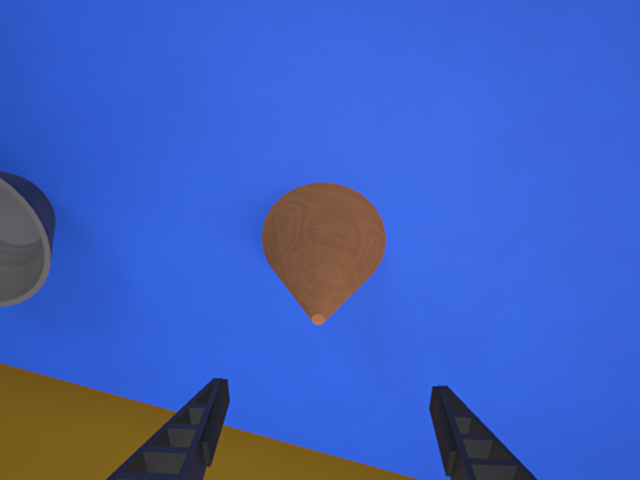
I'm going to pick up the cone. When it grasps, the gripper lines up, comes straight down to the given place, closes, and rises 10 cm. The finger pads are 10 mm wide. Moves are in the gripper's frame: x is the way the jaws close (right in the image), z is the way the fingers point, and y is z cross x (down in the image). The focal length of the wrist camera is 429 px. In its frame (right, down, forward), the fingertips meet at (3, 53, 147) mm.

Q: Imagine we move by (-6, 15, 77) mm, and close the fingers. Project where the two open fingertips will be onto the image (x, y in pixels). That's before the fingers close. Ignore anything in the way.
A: (253, 301) and (386, 305)

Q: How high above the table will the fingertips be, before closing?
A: 69 mm

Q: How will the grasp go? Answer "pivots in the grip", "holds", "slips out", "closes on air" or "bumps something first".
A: holds

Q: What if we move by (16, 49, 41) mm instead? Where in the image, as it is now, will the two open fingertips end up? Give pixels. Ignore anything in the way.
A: (290, 403) and (434, 408)

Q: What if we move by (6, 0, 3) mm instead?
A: (247, 384) and (445, 390)

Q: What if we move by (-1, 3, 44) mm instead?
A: (250, 319) and (407, 324)

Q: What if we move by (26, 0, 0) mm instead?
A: (304, 392) and (507, 399)
